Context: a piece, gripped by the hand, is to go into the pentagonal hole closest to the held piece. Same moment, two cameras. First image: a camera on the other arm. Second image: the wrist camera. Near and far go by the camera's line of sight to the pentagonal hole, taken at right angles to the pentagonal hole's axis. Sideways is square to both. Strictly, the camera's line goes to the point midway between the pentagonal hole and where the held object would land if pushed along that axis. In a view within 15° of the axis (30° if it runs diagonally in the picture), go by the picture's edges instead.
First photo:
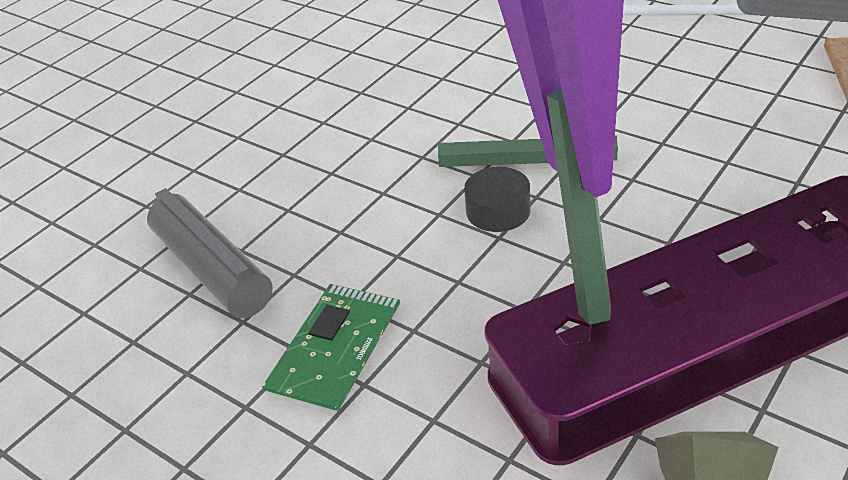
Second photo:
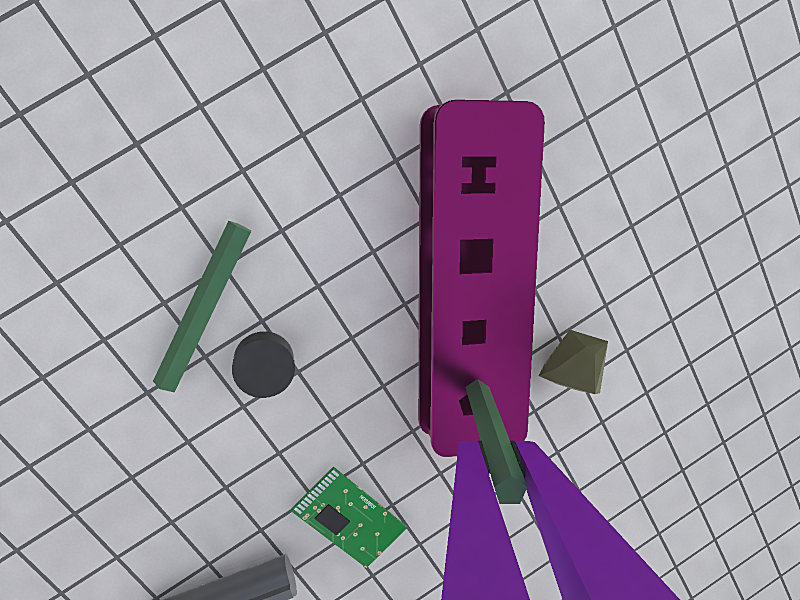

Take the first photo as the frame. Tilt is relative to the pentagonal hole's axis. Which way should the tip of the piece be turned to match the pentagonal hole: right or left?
Left
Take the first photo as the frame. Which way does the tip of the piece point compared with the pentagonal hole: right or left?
Right
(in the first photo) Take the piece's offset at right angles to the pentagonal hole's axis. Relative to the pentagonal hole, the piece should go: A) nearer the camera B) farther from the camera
A
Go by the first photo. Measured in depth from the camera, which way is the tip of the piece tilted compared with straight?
Toward the camera
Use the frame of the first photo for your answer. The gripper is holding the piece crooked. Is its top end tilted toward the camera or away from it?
away
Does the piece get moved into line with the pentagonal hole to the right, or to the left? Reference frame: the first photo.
left
